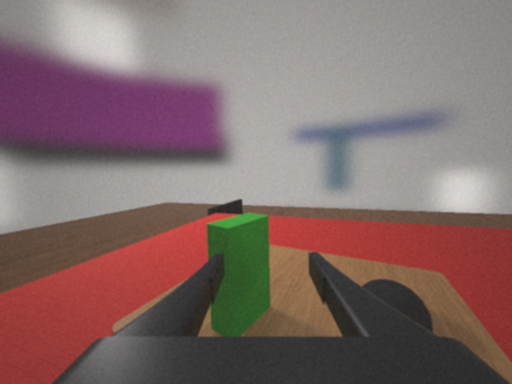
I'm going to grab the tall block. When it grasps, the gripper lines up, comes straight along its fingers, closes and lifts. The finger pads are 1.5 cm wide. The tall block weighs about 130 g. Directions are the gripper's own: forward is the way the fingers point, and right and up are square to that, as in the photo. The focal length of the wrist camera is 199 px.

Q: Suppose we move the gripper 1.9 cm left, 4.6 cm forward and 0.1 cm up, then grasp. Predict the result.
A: A finger hits the tall block on the way in.

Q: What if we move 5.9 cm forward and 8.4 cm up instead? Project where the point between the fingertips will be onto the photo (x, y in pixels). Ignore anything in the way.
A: (262, 149)

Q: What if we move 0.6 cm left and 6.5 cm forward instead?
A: (258, 233)
